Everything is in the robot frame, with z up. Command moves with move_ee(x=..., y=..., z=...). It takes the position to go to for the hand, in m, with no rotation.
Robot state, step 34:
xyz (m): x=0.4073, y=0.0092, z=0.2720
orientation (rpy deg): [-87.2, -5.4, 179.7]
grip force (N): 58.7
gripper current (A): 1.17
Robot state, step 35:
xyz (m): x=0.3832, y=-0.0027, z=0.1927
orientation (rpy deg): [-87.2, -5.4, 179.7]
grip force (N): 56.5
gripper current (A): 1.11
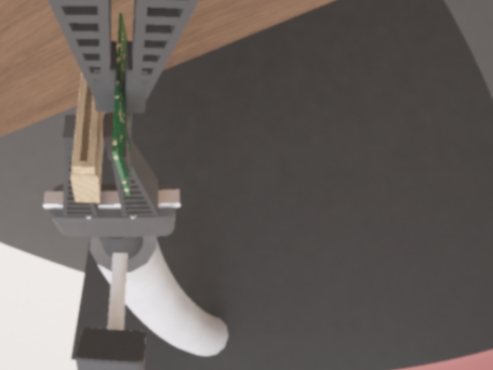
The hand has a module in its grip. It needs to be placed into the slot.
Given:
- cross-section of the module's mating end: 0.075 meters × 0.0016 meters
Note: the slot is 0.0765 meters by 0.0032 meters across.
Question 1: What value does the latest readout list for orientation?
[-87.2, -5.4, 179.7]

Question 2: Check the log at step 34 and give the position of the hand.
x=0.4073, y=0.0092, z=0.2720
